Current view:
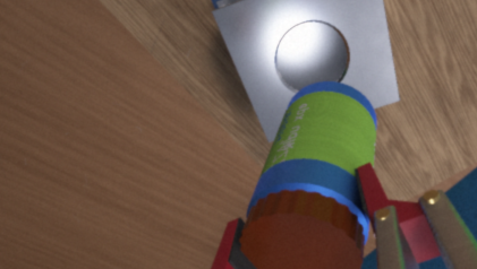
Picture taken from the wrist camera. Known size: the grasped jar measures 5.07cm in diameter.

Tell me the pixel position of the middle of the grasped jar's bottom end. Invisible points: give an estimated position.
(330, 121)

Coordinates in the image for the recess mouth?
(312, 60)

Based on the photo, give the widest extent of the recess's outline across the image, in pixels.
72 px

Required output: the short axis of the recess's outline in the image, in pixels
69 px

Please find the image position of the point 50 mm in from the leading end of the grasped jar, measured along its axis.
(317, 181)

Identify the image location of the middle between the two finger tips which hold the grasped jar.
(304, 209)

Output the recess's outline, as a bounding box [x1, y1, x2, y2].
[276, 22, 347, 94]

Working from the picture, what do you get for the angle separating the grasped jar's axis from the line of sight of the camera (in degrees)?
34 deg

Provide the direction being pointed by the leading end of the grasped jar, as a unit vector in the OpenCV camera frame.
[0.18, -0.69, 0.70]

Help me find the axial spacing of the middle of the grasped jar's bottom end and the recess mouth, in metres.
0.094 m

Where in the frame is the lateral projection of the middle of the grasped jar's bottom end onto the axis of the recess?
(329, 116)

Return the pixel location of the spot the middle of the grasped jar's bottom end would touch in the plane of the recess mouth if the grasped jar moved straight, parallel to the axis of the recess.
(313, 64)

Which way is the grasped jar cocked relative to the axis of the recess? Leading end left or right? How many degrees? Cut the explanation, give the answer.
right, 16 deg

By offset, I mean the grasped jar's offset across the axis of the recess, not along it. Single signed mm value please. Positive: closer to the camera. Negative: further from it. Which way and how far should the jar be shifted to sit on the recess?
3

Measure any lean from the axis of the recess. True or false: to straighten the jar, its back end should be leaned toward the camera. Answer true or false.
true

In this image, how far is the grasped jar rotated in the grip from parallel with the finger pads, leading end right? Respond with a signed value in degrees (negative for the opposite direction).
+15
